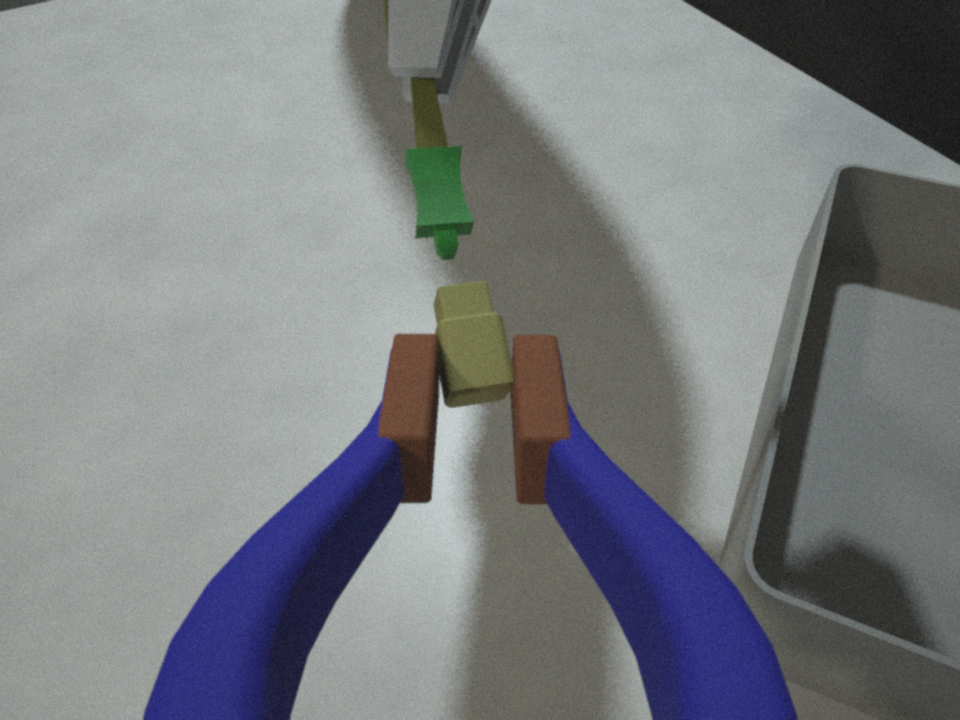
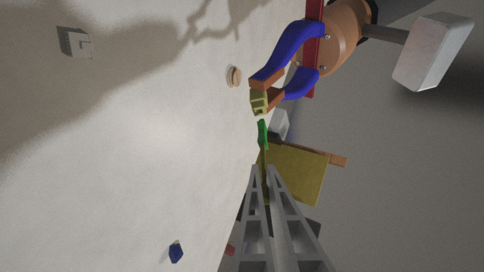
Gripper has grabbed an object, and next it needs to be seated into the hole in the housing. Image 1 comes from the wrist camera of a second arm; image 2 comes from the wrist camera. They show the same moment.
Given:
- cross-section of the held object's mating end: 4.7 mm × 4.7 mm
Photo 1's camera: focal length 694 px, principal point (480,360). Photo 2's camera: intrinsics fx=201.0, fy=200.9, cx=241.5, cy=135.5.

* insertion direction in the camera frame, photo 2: [0.01, -0.83, 0.56]
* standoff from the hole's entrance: 8 mm
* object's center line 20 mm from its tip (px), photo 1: (436,177)
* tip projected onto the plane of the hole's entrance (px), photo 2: (261,112)
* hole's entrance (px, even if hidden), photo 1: (459,292)
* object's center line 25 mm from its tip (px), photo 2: (262,144)
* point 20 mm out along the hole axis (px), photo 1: (443,211)
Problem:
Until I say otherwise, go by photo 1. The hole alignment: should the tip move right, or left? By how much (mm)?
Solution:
1 mm right
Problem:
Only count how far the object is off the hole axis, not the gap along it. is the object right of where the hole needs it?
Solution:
no
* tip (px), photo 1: (448,257)
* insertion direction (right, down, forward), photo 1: [0.19, 0.95, -0.26]
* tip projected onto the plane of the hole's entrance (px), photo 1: (454,290)
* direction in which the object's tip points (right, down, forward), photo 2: [0.03, -0.81, 0.59]
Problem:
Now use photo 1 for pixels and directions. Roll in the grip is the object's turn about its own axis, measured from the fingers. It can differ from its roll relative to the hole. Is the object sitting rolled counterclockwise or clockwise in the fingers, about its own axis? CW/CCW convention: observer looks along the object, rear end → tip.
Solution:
counterclockwise
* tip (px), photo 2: (262,119)
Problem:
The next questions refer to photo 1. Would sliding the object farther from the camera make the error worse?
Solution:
No
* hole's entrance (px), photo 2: (259,111)
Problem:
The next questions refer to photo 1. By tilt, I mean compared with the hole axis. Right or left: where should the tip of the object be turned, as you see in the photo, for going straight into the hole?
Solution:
right
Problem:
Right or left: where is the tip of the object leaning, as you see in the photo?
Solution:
left
